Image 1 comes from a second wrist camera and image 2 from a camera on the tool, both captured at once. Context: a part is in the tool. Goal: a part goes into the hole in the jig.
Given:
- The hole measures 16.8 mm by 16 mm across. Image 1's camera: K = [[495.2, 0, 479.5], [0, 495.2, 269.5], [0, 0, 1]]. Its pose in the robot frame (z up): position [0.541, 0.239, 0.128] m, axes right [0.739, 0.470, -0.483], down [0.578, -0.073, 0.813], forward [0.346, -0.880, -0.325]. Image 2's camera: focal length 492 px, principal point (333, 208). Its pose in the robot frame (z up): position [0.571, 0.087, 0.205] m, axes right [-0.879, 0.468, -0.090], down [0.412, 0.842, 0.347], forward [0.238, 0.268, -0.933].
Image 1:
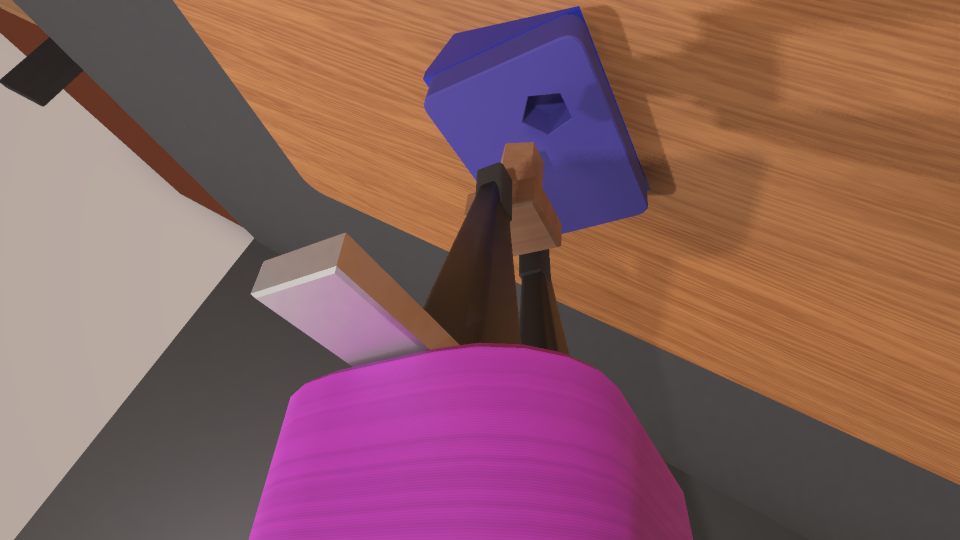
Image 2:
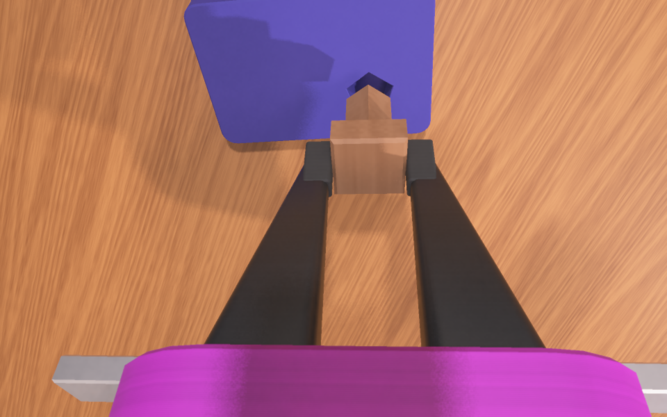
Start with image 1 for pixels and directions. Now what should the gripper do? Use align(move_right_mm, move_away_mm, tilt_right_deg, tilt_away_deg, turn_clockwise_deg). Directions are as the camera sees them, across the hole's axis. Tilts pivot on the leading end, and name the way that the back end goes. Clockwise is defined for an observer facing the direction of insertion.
align(6.8, -3.9, 0, 0, -3)
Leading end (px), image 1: (521, 157)
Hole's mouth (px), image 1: (546, 113)
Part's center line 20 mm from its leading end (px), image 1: (516, 202)
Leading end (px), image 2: (368, 104)
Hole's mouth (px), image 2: (370, 94)
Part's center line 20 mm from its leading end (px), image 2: (368, 142)
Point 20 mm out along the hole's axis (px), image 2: (370, 126)
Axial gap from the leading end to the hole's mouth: 18.4 mm
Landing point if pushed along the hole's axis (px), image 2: (368, 75)
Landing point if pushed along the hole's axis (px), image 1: (525, 121)
